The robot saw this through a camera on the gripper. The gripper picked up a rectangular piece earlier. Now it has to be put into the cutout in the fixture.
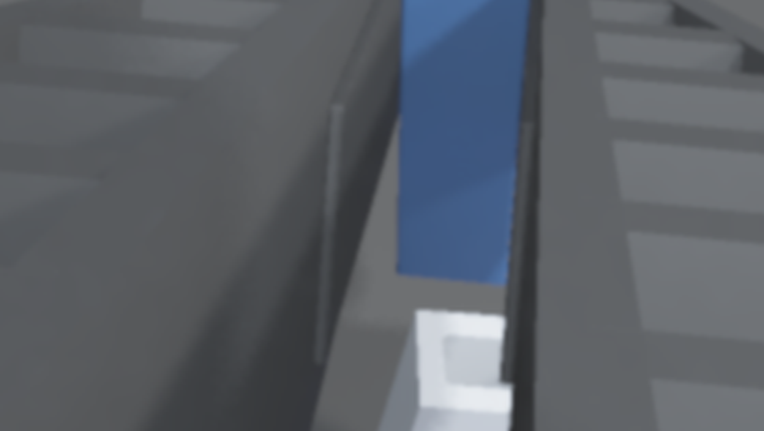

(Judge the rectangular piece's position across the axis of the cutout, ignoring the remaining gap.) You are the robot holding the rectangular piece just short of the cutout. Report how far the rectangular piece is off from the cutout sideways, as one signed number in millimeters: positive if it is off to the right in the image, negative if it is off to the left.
-6.1 mm
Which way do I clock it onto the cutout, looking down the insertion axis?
Counterclockwise
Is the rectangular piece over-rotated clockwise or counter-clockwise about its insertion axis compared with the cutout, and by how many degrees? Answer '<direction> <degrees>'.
clockwise 8
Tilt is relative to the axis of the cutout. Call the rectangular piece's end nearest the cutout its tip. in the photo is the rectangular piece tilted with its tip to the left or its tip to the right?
right
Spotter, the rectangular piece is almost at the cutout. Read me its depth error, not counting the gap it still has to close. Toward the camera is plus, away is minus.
-1.7 mm
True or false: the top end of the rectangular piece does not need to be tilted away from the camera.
False
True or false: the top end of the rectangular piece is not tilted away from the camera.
True
